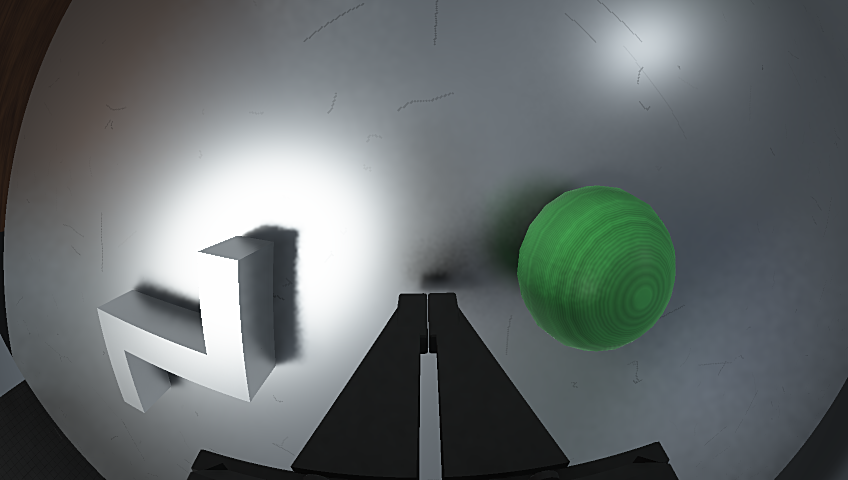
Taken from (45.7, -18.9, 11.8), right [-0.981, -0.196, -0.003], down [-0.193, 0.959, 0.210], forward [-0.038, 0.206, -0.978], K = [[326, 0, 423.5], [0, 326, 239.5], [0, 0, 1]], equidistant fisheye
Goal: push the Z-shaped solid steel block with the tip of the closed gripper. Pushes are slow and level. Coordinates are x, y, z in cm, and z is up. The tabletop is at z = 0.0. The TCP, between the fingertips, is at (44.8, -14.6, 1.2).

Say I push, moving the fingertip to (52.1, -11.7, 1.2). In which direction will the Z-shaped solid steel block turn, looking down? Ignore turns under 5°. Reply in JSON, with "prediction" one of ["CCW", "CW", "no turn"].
{"prediction": "no turn"}
